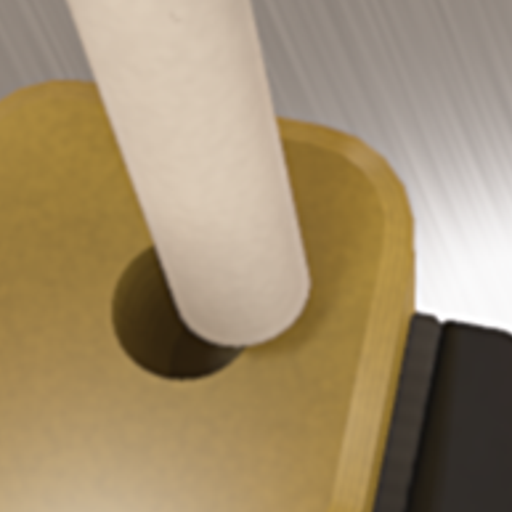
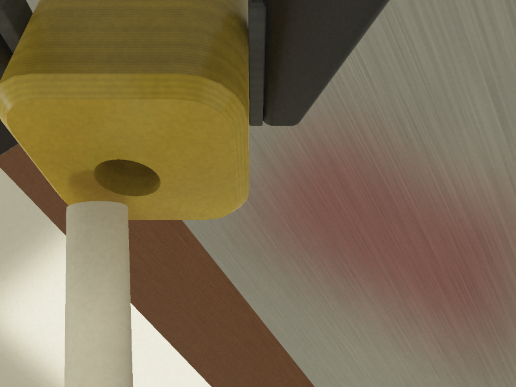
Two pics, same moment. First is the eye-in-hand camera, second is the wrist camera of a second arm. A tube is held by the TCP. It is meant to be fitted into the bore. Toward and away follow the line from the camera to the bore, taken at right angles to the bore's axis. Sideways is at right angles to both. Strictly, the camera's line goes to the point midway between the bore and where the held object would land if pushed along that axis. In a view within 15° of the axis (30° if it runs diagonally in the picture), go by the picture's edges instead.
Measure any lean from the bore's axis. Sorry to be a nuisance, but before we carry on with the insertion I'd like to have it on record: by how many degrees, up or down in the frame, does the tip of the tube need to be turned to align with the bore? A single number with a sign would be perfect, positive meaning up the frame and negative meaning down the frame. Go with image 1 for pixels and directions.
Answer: +18°
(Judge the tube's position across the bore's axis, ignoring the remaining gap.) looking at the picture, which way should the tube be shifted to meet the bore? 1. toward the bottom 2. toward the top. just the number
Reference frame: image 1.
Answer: 1
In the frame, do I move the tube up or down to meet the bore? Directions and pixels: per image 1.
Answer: down
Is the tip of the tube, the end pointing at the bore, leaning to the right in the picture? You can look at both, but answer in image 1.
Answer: Yes
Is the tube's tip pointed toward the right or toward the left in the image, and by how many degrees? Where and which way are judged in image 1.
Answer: Toward the right, 3°
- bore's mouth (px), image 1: (184, 308)
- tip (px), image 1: (242, 286)
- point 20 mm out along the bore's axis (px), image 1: (130, 239)
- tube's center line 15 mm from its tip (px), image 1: (203, 150)
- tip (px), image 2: (97, 208)
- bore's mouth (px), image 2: (127, 179)
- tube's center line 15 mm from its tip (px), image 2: (98, 316)
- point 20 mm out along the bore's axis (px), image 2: (99, 316)
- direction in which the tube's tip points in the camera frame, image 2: [-0.11, -0.96, 0.25]
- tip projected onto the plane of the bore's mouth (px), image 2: (103, 184)
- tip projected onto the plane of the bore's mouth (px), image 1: (249, 299)
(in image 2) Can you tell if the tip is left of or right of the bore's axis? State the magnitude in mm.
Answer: 3.1 mm left
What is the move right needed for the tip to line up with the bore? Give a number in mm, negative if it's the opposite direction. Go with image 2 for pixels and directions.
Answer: 3.1
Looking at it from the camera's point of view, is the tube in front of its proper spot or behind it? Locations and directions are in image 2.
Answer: behind
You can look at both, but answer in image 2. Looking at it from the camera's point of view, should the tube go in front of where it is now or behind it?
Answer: front
